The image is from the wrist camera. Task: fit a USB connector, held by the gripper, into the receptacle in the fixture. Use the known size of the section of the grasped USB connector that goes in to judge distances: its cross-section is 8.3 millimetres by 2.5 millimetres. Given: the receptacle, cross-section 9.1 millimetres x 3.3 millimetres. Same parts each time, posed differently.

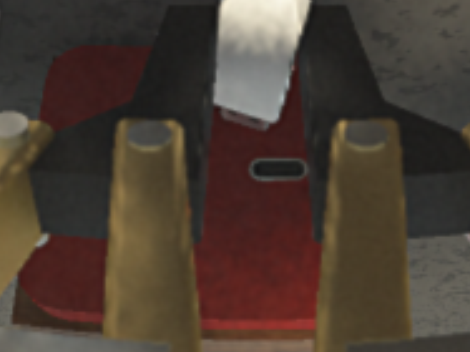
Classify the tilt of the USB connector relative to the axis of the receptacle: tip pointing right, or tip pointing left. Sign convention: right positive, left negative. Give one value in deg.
-5
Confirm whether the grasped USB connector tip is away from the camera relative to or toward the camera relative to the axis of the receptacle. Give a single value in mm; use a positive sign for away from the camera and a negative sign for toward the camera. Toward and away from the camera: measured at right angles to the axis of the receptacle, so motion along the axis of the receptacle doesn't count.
4.4
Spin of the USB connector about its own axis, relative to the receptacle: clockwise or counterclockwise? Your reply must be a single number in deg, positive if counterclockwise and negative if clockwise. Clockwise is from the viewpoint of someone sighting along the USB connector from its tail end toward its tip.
-18

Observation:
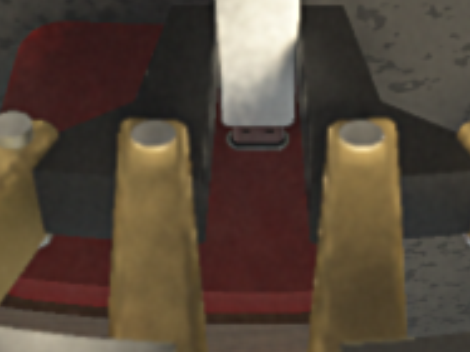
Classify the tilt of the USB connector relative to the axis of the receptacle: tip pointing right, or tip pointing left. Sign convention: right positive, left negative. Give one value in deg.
0
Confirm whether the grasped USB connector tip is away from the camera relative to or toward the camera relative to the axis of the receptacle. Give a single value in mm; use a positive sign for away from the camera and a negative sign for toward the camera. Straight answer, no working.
-0.2
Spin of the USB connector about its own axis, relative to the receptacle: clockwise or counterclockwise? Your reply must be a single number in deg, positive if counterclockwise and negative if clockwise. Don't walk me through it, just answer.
0

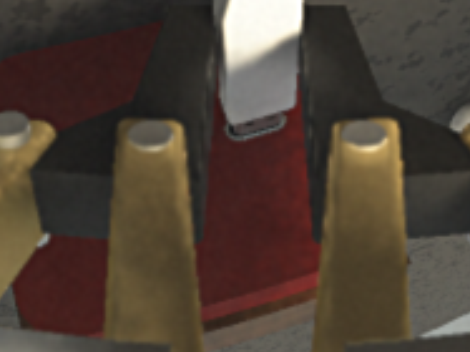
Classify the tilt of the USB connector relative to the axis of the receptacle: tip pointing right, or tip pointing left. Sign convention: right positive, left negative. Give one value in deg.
0
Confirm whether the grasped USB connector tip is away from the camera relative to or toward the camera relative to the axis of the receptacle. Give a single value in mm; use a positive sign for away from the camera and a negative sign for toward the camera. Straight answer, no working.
-0.1
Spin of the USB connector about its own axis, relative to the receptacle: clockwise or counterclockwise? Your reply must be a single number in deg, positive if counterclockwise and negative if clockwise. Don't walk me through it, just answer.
0

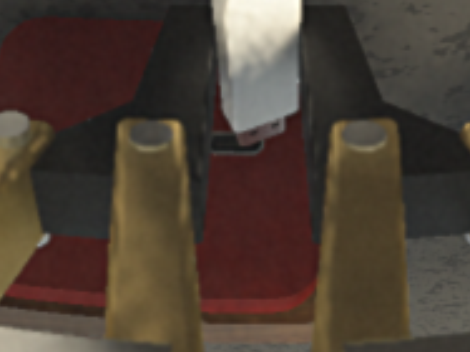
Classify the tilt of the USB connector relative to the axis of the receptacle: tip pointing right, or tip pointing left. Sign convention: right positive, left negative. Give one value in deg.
1
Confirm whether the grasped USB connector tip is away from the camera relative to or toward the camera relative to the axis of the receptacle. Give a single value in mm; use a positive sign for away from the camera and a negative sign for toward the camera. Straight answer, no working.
-0.5
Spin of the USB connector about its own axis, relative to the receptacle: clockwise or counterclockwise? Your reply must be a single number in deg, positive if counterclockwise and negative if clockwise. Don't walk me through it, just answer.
24

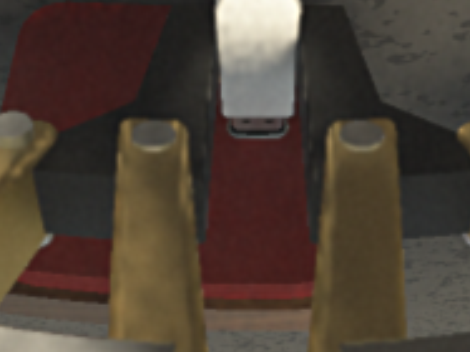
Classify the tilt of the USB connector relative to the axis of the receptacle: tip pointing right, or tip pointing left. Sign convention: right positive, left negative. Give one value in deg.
0
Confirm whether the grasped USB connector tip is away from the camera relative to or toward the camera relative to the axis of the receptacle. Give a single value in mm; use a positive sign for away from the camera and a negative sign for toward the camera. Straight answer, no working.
0.0
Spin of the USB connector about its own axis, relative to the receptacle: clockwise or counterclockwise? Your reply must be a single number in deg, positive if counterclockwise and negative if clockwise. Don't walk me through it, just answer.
0
